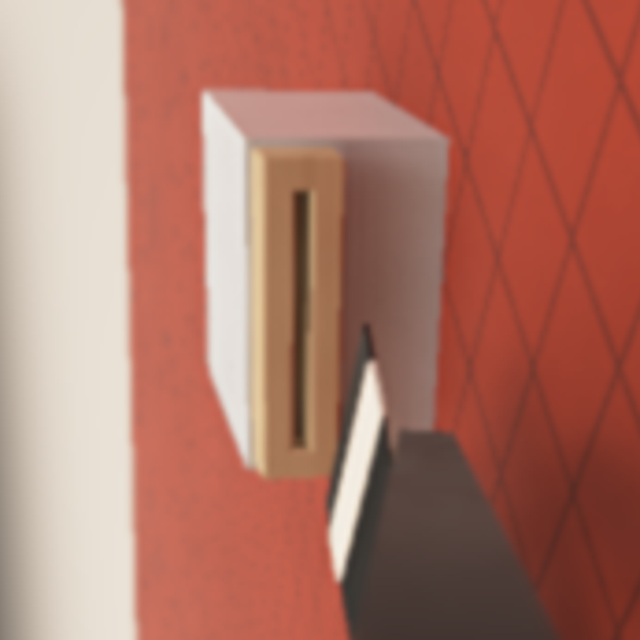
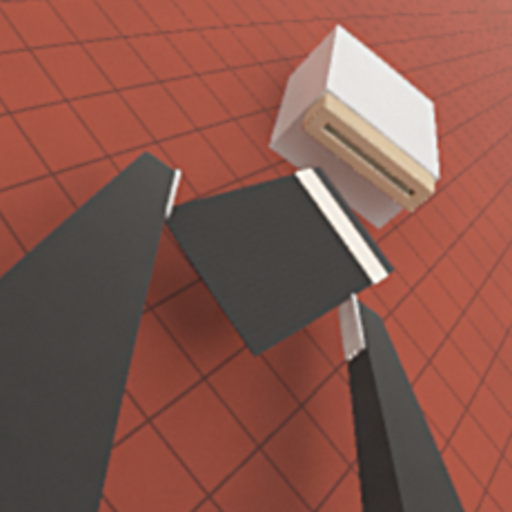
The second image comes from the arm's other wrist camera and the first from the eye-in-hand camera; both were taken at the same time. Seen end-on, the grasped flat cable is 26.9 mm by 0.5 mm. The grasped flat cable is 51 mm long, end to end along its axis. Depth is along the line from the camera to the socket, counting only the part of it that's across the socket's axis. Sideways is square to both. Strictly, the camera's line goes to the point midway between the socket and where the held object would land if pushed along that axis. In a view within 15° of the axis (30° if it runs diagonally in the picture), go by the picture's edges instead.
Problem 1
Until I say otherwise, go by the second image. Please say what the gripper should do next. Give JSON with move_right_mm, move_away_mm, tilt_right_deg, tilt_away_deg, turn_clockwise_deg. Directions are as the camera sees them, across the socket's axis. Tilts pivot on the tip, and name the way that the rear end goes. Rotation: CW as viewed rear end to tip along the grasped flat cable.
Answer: {"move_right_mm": 1.8, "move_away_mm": 1.5, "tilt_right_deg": 25, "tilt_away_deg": 23, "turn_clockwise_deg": -1}
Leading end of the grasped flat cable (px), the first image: (345, 420)
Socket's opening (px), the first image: (302, 326)
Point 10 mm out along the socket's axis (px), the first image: (318, 352)
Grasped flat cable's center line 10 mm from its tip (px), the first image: (360, 507)
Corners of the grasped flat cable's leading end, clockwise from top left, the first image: (362, 328), (367, 328), (330, 498), (325, 498)
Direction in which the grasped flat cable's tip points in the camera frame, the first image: [-0.15, -0.88, 0.46]
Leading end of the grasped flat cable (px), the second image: (356, 218)
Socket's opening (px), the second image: (369, 161)
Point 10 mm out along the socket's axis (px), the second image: (368, 185)
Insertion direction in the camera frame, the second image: [0.17, -0.60, 0.78]
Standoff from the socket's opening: 24 mm
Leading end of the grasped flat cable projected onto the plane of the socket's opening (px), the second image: (362, 155)
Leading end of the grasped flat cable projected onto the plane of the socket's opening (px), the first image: (302, 347)
